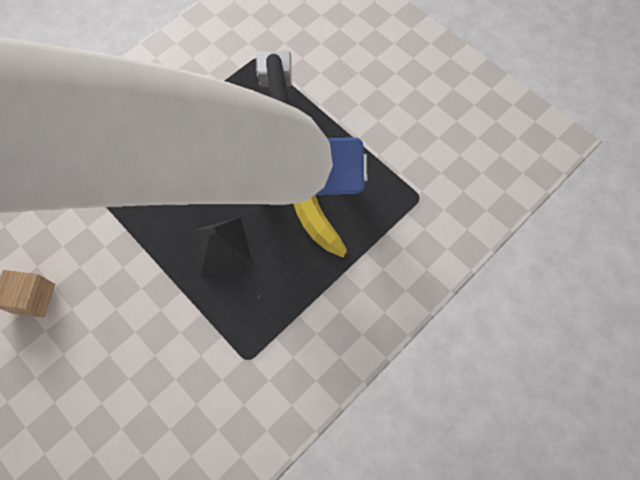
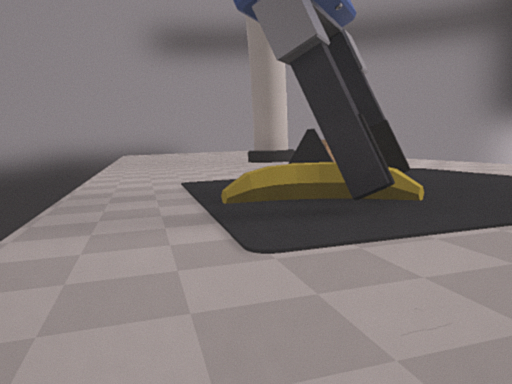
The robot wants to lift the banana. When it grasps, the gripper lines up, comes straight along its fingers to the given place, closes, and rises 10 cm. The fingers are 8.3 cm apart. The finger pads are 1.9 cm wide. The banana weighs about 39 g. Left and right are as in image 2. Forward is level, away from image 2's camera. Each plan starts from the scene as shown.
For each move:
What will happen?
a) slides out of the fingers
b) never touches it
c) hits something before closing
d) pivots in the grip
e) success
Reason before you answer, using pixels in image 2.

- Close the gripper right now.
Open fingertips: [376, 191] and [395, 176]
Their height above the table: 1.0 cm
Way in: clear.
The fingers overlap it by 1.8 cm from their tips.
Width at the pads: 2.4 cm
Once gripped, the pads press on it head-on.
Weight: about 39 g
Center of mass: [318, 182]
The pads can hold that.
Answer: e

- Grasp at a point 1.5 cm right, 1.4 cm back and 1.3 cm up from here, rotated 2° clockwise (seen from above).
Open fingertips: [410, 169] and [426, 159]
Their height above the table: 2.2 cm
Way in: clear.
Between the pads: nothing. They close 0.4 cm to the side of it.
Answer: b

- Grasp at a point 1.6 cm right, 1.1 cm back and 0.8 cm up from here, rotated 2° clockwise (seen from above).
Open fingertips: [409, 177] and [425, 165]
Their height above the table: 1.8 cm
Way in: clear.
The fingers overlap it by 0.2 cm from their tips.
They meet a corner or a slope.
That's too steep for friction to hold.
Answer: a

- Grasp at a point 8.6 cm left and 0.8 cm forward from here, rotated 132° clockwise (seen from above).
Open fingertips: [232, 180] and [279, 192]
Their height above the table: 1.0 cm
Way in: clear.
The fingers overlap it by 1.8 cm from their tips.
Width at the pads: 2.5 cm
Once gripped, the pads press on it about 10° from head-on.
Weight: about 39 g
Center of mass: [318, 182]
The pads can hold that.
Answer: e

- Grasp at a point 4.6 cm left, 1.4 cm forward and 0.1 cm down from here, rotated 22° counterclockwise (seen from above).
Open fingertips: [316, 192] and [308, 178]
Their height above the table: 0.8 cm
Way in: clear.
The fingers overlap it by 2.0 cm from their tips.
Width at the pads: 2.5 cm
Once gripped, the pads press on it head-on.
Weight: about 39 g
Center of mass: [318, 182]
The pads can hold that.
Answer: e
